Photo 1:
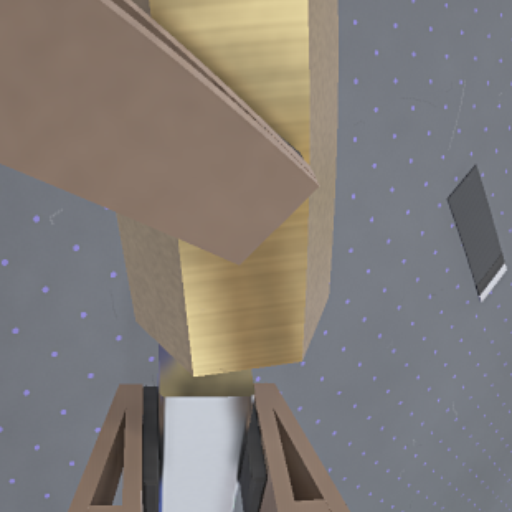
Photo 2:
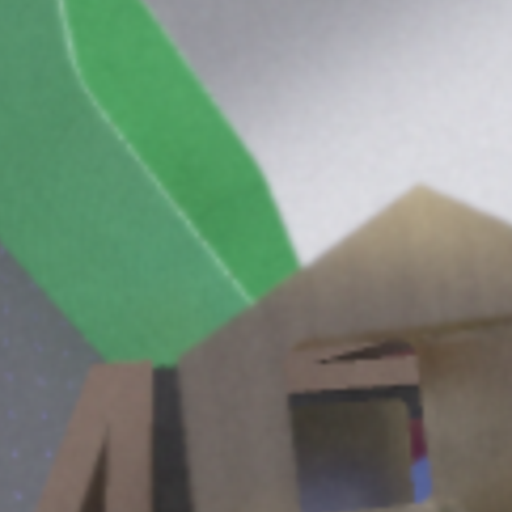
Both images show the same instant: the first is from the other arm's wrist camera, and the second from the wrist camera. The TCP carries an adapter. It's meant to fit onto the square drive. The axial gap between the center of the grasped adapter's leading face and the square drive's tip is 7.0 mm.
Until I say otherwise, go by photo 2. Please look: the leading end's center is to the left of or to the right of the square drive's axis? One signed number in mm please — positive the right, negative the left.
0
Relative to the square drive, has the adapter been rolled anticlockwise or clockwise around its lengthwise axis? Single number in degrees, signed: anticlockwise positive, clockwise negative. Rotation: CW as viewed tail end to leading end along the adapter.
3
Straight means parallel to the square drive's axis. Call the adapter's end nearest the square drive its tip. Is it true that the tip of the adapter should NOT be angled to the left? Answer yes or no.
yes
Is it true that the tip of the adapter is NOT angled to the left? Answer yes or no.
no
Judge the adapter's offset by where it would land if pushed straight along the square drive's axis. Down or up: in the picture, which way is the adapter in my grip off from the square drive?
up
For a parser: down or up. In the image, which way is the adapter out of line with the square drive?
up
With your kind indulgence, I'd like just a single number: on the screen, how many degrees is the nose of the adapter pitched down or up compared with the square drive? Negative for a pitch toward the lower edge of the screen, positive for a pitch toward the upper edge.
+7°
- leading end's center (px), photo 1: (234, 311)
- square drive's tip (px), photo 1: (204, 363)
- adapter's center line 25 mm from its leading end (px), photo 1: (217, 55)
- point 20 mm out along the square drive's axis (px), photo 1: (217, 189)
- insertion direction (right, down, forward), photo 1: [-0.02, 0.81, 0.58]
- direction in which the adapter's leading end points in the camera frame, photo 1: [0.11, 0.79, 0.60]
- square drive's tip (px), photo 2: (338, 477)
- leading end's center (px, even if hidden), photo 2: (341, 429)
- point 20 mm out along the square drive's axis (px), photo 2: (357, 454)
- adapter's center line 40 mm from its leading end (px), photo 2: (440, 471)
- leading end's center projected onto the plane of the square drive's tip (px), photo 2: (335, 439)
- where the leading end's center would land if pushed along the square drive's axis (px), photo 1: (228, 363)
